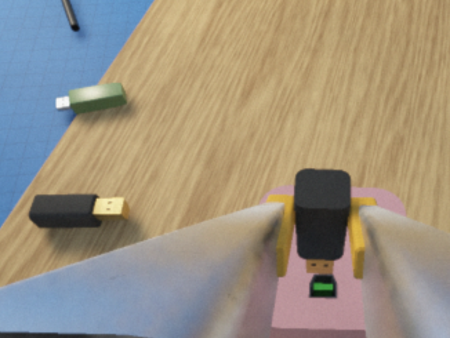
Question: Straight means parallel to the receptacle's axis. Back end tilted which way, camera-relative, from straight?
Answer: Away from the camera.
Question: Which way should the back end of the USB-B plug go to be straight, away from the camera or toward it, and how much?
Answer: Toward the camera, 2 degrees.
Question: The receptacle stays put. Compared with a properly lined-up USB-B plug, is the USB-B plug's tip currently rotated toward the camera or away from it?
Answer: The tip is rotated 2° toward the camera.
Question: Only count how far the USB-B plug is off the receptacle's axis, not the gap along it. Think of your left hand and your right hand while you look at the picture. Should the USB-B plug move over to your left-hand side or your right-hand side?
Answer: It should move over to the right-hand side.
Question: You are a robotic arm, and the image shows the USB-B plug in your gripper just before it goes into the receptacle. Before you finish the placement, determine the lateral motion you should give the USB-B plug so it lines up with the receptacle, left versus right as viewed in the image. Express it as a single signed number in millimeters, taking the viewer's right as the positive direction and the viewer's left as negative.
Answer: +1.4 mm
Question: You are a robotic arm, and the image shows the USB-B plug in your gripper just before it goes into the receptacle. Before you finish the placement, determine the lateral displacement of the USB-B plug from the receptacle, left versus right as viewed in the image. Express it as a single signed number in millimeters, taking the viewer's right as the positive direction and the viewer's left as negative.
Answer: -1.4 mm
